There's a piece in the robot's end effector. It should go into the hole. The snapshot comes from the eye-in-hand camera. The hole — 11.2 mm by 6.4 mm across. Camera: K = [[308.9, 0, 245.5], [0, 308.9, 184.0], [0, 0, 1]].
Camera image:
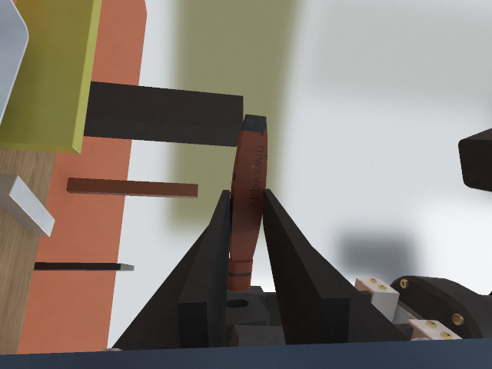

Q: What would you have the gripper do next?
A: It's lined up and straight, so slide it straight in.

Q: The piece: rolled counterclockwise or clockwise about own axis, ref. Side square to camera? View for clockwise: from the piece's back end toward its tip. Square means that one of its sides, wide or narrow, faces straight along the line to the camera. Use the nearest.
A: Counterclockwise

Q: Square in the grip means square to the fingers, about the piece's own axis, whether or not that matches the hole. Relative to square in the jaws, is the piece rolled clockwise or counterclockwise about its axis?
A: Counterclockwise
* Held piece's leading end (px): (238, 287)
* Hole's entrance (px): (236, 303)
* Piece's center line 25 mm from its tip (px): (243, 233)
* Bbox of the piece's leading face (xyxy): [226, 283, 249, 291]
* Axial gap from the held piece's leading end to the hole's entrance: 8 mm
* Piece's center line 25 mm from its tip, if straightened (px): (243, 233)
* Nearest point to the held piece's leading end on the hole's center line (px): (238, 287)
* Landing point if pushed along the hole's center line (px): (236, 303)
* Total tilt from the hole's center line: 0 deg
